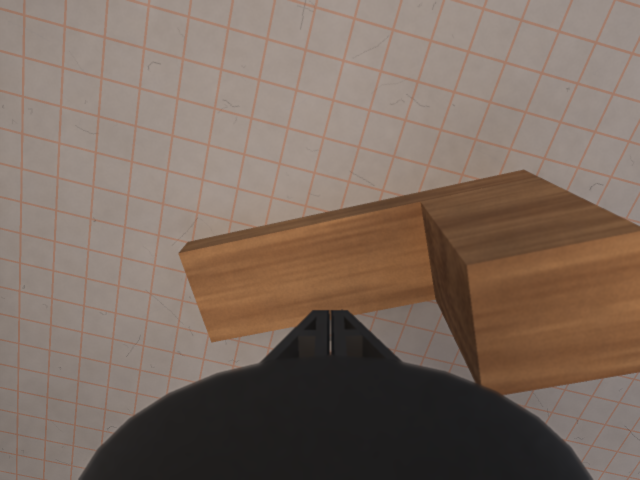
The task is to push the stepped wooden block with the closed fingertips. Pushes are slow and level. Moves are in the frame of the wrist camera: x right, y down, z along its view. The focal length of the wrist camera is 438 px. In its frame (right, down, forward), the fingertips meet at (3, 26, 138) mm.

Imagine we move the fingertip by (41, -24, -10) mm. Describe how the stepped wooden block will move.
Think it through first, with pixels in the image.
The push goes from (330, 324) to (472, 249).
In the image, it goes mostly right.
The center of mass is at (442, 267). Projected to the push's height, it's at (461, 299).
The push's line passes above the center of mass.
Pushing right, above the center of mass, turns it clockwise.
Answer: It slides, and turns clockwise by about 10° (seen from above).
